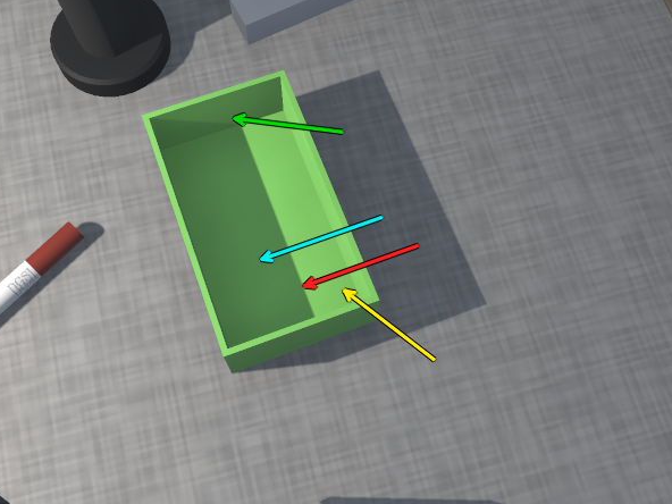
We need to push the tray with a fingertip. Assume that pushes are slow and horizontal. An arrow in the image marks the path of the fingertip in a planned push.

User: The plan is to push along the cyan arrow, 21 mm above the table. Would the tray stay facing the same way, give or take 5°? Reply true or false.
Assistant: false
